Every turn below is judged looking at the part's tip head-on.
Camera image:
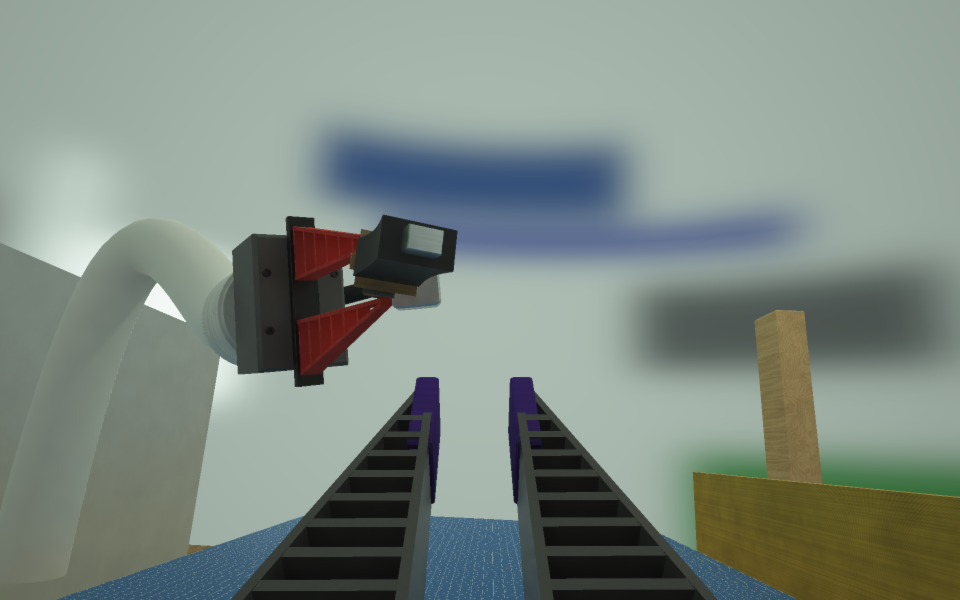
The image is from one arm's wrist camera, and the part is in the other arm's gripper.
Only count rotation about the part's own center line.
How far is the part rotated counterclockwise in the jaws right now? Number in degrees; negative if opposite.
-11
